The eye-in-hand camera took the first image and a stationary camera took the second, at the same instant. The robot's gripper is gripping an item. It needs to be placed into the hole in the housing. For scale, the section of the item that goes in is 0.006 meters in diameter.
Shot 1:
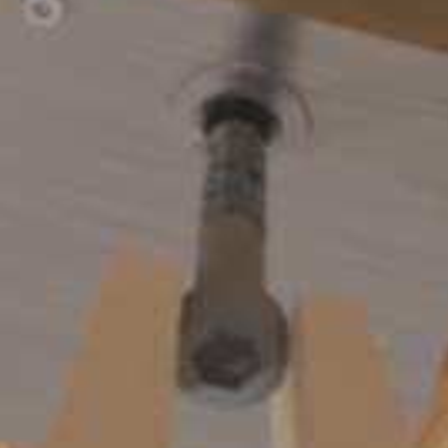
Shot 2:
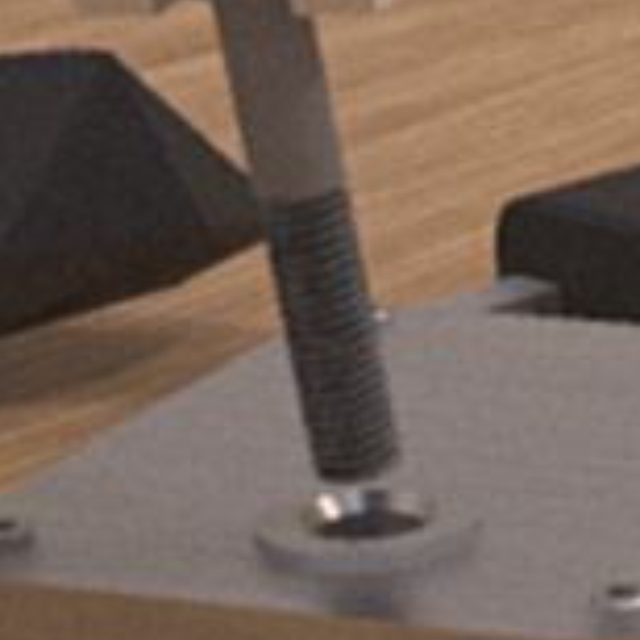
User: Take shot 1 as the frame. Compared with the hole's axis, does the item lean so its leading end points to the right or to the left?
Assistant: left

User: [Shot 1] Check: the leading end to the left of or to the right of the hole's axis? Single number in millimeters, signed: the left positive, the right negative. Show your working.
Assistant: Leading end at (234, 147), hole at (236, 132)
Gap along the axis ≈ 3.5 mm
Pushed straight in, it lands at (238, 129)
Its miss has a component of 1.6 px to the right
Scale that way ≈ 10.04 px/mm
Offset = 1.6 / 10.04 = 0.2 mm
So: -0.2

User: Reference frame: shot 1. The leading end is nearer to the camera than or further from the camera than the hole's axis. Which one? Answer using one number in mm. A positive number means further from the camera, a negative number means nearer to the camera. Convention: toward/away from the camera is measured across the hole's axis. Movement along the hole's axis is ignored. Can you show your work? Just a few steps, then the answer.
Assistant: Shot 1: leading end at (234, 147), hole at (236, 132)
Shot 2: leading end at (359, 466), hole at (367, 514)
Let g be the gap along the axis, d the offset away from shot 1's camera, and s the offset to the right in shot 1
s ≈ 0.2 mm
In shot 1 it looks 1.5 mm out along the axis: 0.51 g + 0.86 d = 1.5
In shot 2 it looks 3.2 mm out along the axis: 0.94 g + 0.31 d + 0.16 s = 3.2
Solving: g = 3.5 mm, d = -0.3 mm
So: -0.3

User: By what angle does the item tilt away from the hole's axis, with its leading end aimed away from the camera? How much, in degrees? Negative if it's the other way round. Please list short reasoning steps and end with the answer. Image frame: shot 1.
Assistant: If it were straight, the item would be seen about 31° from end-on
It's seen about 25° from end-on
Its tail end leans 31 - 25 = 6° nearer to the camera, so its leading end points further from the camera
So: 6

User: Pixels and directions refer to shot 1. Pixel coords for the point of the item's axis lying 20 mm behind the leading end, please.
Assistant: (231, 247)

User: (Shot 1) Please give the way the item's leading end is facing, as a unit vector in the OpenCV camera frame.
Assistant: [0.02, -0.29, 0.96]

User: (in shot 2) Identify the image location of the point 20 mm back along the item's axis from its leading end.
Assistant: (299, 182)

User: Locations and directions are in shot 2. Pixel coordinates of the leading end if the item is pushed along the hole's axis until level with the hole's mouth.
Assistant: (363, 516)
